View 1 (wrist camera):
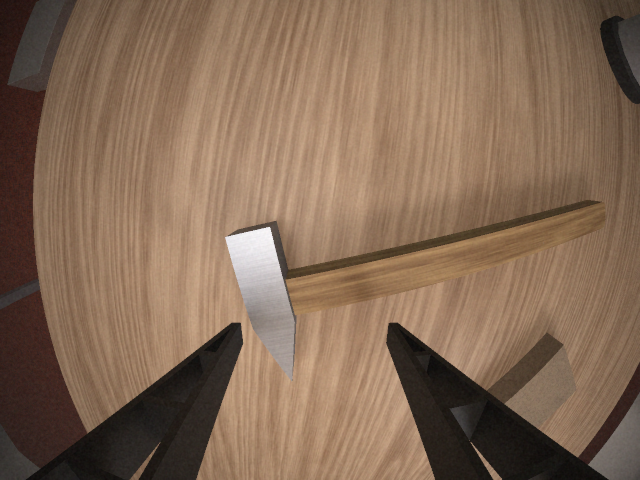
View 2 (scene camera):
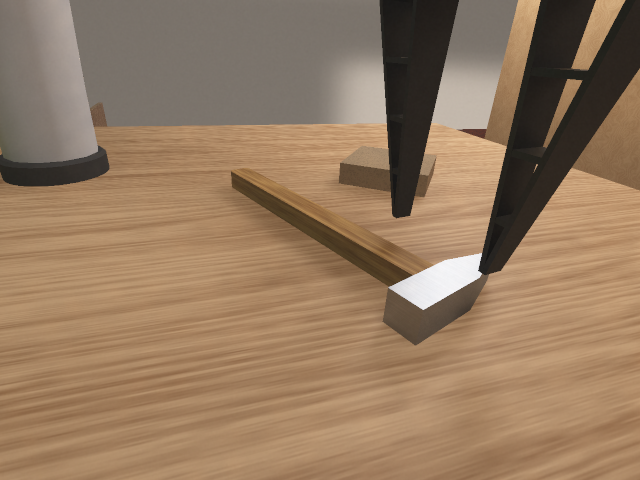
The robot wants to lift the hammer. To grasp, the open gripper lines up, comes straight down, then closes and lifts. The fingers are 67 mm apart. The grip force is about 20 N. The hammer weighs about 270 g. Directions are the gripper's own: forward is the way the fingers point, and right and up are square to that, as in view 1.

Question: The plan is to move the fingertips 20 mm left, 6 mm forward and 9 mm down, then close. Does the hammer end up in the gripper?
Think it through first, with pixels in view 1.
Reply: Open fingertips: (209, 340) and (343, 344)
Their height above the table: 23 mm
Way in: clear.
Between the pads: nothing. They close 2 mm short of it.
Answer: No
